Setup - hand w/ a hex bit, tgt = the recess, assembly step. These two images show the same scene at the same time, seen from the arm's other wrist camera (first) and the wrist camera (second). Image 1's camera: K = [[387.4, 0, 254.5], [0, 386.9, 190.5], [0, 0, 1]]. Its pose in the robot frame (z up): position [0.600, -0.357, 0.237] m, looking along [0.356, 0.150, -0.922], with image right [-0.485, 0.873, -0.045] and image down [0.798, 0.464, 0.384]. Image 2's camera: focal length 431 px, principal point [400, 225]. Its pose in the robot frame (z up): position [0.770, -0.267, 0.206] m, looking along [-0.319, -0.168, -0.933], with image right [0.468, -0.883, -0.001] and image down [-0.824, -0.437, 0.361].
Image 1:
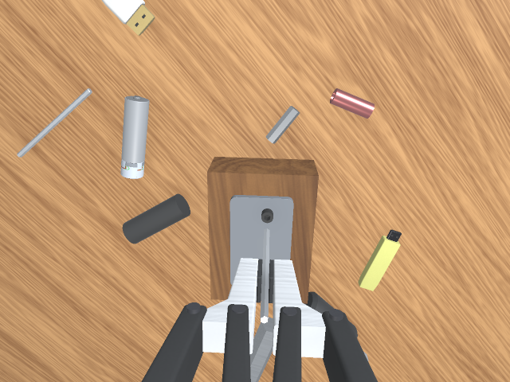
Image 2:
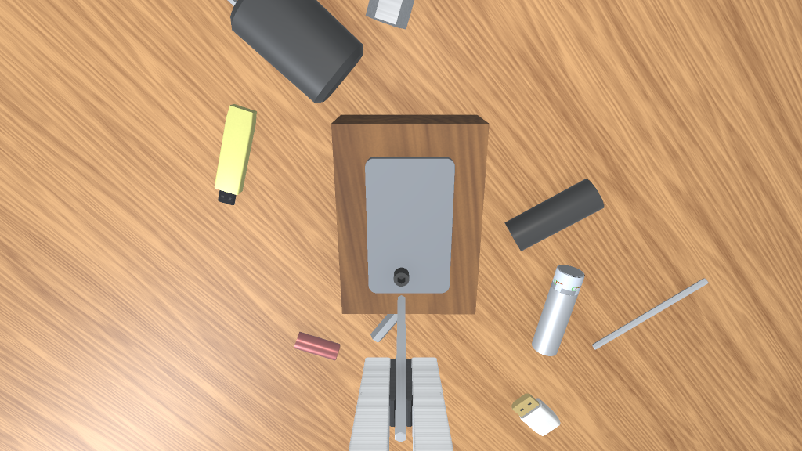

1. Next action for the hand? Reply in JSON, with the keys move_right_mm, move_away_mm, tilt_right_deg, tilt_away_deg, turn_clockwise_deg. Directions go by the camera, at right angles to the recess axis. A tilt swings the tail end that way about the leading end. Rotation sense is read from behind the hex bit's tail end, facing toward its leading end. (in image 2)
{"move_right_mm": 0.0, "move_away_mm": 0.0, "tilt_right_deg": 0, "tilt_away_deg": 0, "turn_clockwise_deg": 0}
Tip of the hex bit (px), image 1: [266, 231]
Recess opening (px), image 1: [267, 217]
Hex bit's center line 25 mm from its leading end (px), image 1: [266, 255]
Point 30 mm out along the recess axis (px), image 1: [266, 244]
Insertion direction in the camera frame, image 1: [0.05, -0.38, 0.92]
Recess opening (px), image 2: [401, 279]
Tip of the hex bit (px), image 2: [401, 298]
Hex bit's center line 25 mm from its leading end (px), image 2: [401, 334]
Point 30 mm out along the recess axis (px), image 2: [401, 317]
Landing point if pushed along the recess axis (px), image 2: [401, 279]
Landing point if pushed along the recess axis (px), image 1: [267, 217]
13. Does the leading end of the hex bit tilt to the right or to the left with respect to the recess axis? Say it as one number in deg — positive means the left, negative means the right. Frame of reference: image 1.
+0.2
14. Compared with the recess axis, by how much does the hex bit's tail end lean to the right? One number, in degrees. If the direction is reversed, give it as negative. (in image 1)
+0.2
